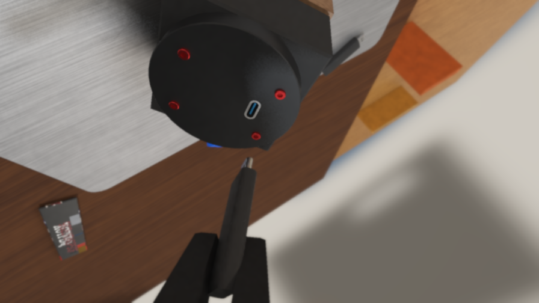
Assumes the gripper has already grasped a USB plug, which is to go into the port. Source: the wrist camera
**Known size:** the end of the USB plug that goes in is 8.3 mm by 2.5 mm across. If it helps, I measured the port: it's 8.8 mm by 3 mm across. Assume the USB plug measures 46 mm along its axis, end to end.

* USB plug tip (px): (247, 162)
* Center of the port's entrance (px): (252, 110)
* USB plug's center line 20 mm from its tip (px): (237, 209)
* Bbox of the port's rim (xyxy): [246, 102, 258, 117]
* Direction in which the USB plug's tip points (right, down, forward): [0.11, -0.77, 0.63]
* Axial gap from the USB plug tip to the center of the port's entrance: 20.8 mm
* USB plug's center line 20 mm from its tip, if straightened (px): (237, 208)
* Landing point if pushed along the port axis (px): (254, 125)
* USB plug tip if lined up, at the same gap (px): (243, 147)

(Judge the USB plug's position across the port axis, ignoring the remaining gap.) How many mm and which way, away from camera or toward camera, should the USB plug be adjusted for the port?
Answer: 8.4 mm toward the camera.

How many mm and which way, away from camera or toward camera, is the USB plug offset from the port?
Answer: 8.4 mm away from the camera.

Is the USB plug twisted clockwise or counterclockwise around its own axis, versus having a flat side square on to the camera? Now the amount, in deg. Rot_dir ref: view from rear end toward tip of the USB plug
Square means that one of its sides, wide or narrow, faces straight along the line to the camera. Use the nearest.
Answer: 14° clockwise

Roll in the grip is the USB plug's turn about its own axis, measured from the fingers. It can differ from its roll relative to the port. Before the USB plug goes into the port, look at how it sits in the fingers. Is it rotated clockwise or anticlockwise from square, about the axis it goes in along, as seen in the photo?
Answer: It's rotated clockwise from square.

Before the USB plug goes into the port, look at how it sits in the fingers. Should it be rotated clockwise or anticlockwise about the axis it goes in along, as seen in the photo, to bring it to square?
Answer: It should be rotated anticlockwise.
